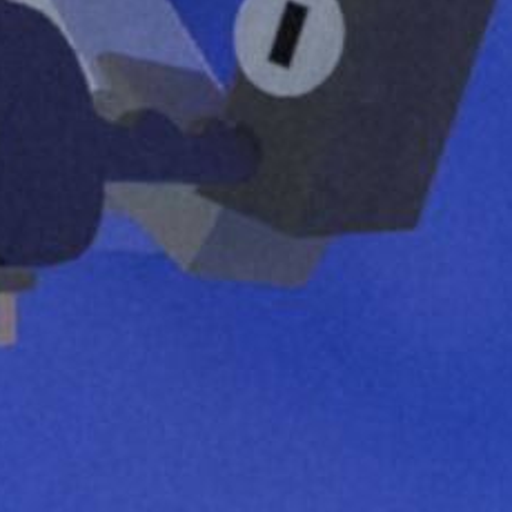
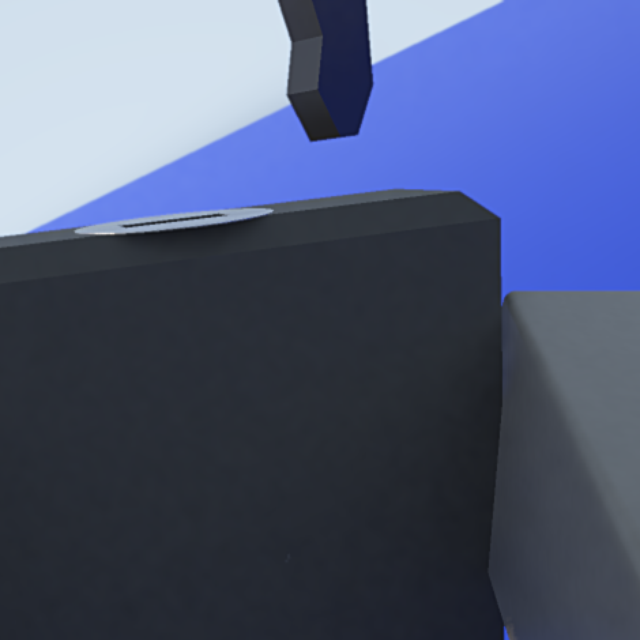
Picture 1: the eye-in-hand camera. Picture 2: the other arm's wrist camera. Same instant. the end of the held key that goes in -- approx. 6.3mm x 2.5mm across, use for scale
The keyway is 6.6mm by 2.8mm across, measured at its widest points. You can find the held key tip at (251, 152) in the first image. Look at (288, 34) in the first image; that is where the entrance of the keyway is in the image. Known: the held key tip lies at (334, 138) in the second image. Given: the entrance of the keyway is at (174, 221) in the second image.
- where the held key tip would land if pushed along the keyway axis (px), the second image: (337, 198)
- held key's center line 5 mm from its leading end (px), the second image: (326, 56)
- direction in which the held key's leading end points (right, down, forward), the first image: [0.45, 0.02, 0.89]
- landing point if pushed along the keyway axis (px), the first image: (269, 152)
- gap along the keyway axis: 4 mm
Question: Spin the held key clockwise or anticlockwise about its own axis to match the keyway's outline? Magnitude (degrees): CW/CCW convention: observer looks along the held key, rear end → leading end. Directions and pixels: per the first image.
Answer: 32° clockwise
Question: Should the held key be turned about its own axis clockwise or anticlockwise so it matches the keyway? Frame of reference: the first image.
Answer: clockwise
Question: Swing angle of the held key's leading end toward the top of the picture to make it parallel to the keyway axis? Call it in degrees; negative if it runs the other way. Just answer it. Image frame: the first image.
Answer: 1
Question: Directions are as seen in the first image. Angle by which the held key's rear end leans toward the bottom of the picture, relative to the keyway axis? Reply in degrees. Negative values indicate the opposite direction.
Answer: -1
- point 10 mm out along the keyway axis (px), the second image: (154, 45)
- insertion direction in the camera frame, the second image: [0.10, 0.94, 0.32]
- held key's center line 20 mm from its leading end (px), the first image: (146, 144)
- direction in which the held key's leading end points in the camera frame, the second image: [0.13, 0.94, 0.30]
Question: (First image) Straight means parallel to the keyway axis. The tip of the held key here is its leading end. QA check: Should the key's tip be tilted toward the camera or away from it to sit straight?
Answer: The tip should be tilted 2° toward the camera.
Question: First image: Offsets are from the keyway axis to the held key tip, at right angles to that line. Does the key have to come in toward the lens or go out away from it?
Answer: in
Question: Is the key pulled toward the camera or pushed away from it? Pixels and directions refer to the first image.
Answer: pushed
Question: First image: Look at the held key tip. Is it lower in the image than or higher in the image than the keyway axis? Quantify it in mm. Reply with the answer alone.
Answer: 12 mm lower
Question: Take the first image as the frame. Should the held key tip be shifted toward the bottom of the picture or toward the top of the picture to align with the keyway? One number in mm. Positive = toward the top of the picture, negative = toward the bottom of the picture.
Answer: 12
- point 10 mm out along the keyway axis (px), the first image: (238, 26)
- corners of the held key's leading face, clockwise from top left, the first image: (238, 145), (261, 140), (264, 159), (241, 163)
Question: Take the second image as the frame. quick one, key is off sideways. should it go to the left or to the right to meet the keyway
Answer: to the left
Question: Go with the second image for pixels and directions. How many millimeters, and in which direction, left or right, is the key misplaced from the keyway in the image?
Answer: 10 mm, right
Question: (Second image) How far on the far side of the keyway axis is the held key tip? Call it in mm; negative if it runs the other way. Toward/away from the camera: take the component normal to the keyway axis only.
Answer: 6
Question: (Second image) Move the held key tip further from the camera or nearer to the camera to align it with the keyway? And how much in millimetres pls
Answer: 6 mm nearer
